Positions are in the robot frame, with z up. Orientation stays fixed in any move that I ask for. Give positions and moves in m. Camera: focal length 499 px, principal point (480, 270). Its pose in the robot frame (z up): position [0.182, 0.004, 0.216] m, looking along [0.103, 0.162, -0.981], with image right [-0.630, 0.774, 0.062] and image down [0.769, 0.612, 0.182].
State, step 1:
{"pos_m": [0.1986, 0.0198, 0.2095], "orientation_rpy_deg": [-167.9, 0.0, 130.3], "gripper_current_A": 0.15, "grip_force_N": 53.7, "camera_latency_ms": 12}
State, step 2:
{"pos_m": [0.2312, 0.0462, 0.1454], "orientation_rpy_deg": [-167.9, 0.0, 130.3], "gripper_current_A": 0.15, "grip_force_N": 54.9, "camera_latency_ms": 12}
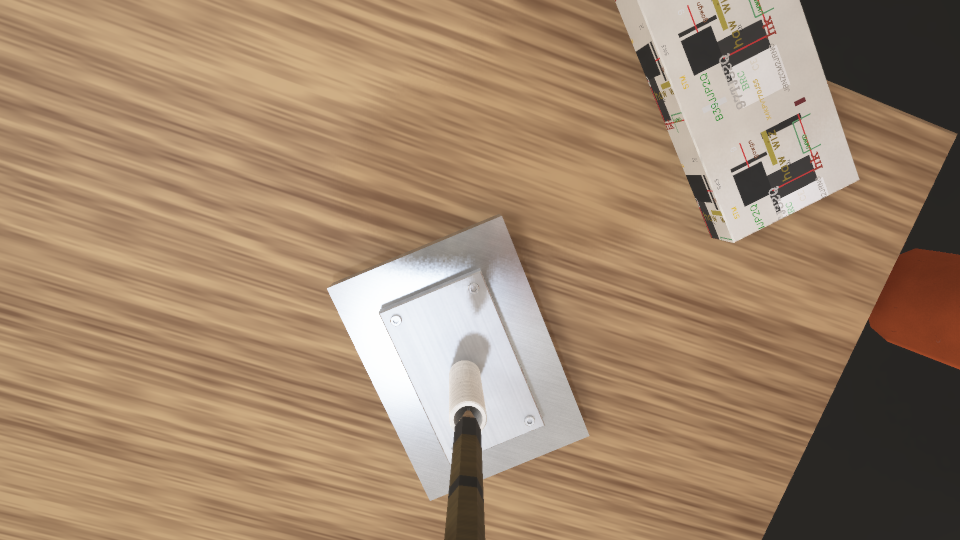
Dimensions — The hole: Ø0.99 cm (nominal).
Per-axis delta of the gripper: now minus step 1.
[0.0326, 0.0264, -0.0641]

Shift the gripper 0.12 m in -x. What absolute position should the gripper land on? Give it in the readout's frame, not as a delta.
[0.1112, 0.0462, 0.1454]
